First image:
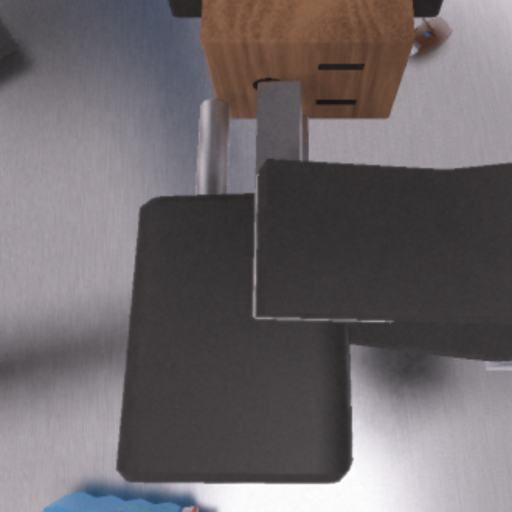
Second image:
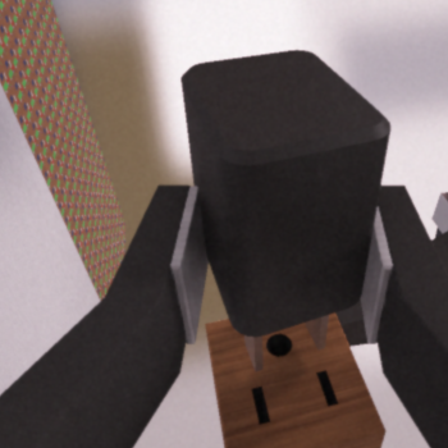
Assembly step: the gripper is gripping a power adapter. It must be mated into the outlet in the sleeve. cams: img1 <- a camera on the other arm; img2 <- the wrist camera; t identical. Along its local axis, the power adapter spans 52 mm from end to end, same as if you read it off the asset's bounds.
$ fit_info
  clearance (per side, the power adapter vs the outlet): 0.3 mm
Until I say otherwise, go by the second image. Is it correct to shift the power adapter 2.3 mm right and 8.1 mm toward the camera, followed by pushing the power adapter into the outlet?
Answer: Not yet. Twist the power adapter 6° clockwise, as seen from its rear end. Then make that move, and guide it straight in.
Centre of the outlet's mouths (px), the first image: x=306, y=85
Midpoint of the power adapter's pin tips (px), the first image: x=252, y=101
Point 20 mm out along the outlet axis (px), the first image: x=307, y=207
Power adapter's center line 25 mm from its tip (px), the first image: x=248, y=260
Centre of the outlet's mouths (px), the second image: x=286, y=371
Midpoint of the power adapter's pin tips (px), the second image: x=275, y=326
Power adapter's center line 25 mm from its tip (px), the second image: x=276, y=236
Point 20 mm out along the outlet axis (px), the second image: x=288, y=305
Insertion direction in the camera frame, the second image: [-0.01, 0.80, 0.60]
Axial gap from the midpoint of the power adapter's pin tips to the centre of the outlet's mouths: 2.8 mm
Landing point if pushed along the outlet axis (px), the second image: x=275, y=334
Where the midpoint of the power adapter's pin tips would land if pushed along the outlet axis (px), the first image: x=252, y=85

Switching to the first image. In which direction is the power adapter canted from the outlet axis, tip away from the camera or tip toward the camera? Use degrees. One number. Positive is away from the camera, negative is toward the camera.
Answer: 0
